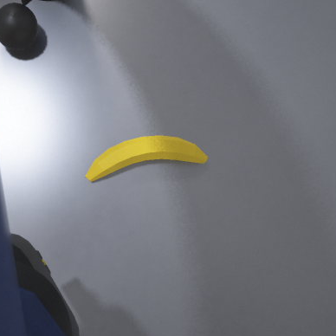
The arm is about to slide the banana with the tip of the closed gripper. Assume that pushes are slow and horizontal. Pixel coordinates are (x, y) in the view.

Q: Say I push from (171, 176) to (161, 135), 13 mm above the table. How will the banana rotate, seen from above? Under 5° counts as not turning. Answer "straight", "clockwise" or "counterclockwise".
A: counterclockwise
